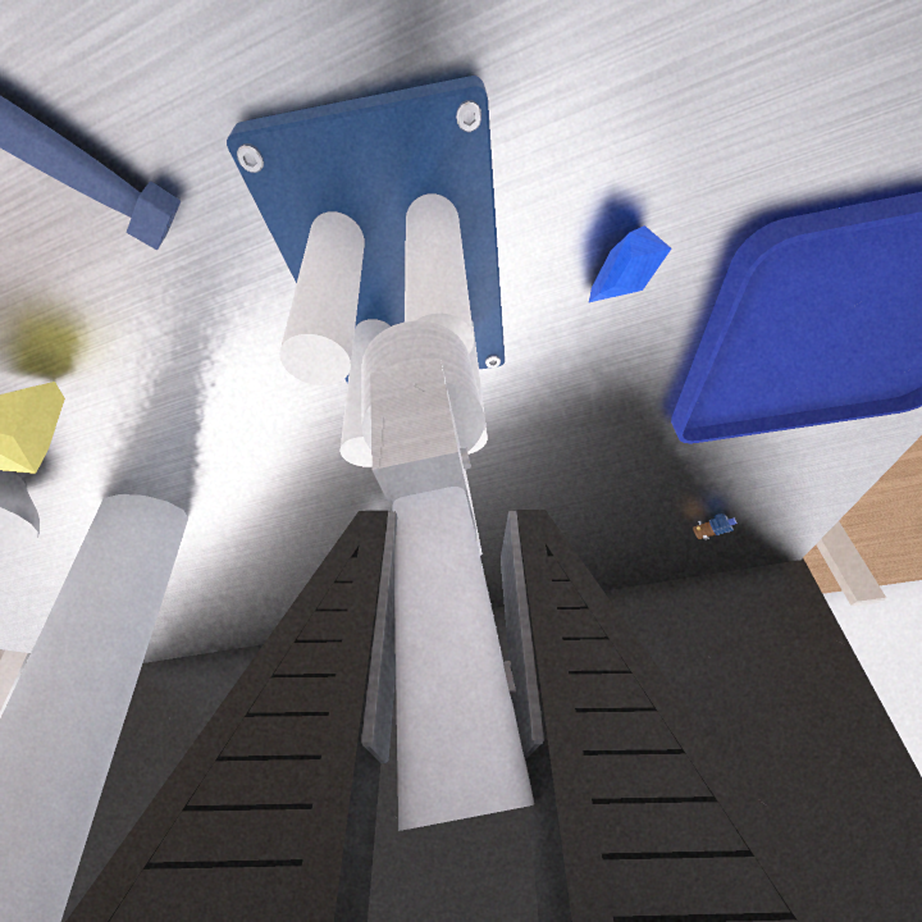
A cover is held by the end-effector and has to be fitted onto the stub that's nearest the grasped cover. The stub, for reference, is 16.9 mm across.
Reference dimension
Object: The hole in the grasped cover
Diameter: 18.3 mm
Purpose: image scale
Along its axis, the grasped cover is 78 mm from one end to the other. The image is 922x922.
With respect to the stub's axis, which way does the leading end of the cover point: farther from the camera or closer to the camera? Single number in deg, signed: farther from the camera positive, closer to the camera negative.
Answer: 6
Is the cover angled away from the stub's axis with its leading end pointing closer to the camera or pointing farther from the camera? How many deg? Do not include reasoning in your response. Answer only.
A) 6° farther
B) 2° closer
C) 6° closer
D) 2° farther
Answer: A
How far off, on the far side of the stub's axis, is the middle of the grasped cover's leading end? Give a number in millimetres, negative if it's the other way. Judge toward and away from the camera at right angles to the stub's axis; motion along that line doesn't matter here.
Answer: -2.1
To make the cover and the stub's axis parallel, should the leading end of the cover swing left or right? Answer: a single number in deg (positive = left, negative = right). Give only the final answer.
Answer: -4
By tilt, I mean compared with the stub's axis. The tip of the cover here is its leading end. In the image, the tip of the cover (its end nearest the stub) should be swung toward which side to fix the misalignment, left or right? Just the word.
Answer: right
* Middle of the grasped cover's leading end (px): (416, 368)
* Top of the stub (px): (439, 342)
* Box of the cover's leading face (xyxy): [362, 320, 469, 407]
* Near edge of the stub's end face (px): (439, 313)
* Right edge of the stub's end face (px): (473, 342)
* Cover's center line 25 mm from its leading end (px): (427, 451)
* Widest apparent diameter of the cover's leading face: 108 px
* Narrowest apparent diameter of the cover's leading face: 87 px
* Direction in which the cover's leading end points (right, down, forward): [-0.15, -0.76, 0.63]
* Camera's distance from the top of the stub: 10.8 cm
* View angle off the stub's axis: 40°
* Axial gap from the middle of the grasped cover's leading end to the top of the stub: 10.9 mm
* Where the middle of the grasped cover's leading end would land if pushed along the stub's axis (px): (416, 335)
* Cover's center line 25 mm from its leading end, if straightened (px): (418, 459)
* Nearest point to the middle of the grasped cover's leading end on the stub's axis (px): (441, 374)
